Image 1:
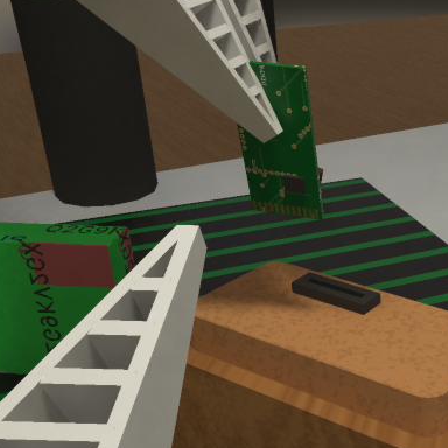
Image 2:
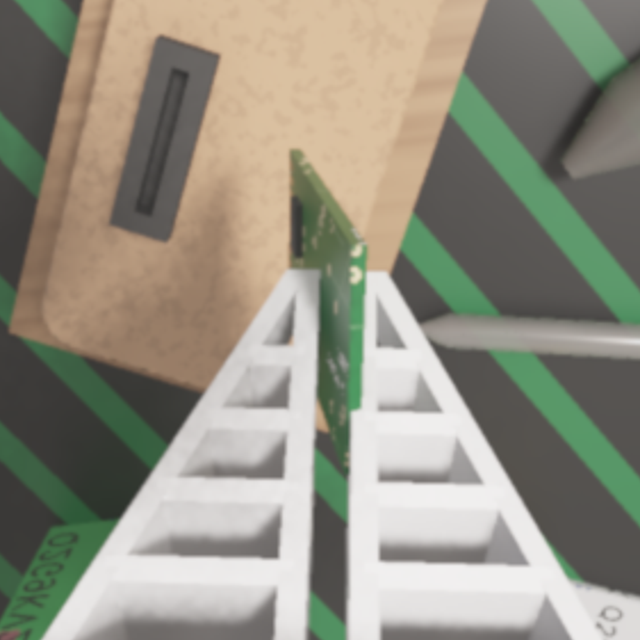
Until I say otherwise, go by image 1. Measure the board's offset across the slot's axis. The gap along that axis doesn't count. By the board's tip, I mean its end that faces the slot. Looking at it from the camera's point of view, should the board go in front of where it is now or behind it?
behind
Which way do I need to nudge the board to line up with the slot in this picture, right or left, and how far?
Right, 15 mm
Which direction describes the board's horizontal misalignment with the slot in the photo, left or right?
Left
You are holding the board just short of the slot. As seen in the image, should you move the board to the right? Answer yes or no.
Yes
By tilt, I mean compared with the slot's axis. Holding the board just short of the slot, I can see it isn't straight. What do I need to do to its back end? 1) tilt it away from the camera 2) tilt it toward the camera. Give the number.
1
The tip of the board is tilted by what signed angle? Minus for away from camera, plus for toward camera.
-11.3°
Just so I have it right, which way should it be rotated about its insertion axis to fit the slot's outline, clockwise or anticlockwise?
Clockwise
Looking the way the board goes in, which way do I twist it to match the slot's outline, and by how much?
Clockwise, 16.3°
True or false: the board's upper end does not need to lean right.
false
